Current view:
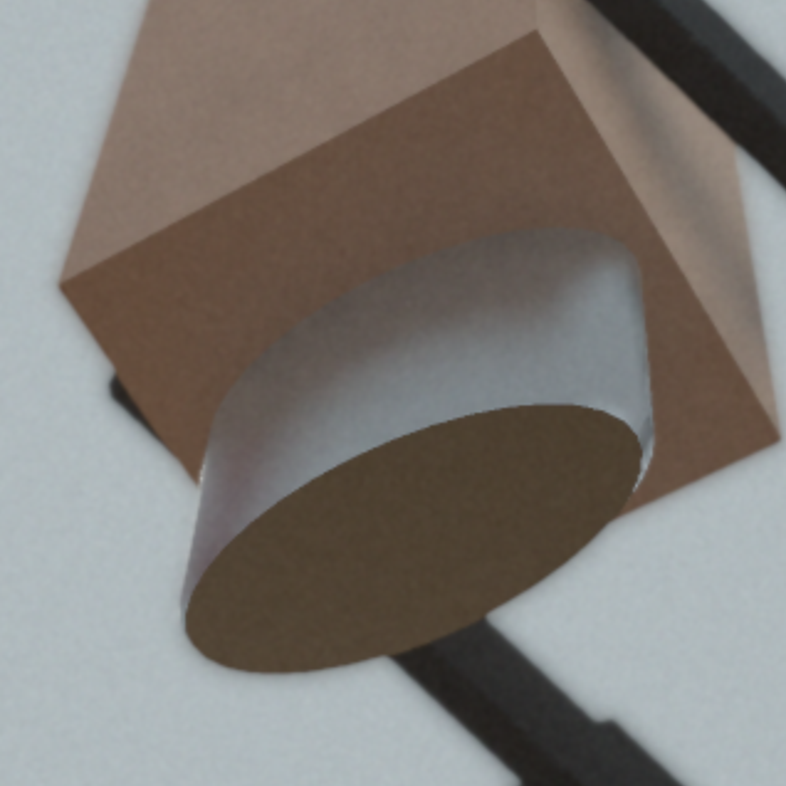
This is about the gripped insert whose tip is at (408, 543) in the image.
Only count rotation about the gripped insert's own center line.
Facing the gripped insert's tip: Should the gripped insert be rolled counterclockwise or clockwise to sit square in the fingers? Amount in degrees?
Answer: 17 deg counterclockwise
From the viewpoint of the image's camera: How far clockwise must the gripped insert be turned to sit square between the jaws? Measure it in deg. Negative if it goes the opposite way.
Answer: -17
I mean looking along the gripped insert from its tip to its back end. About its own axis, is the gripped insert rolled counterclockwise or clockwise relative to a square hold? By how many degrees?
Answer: 17 deg clockwise
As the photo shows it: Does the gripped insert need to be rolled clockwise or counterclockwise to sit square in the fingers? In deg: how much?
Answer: 17 deg counterclockwise
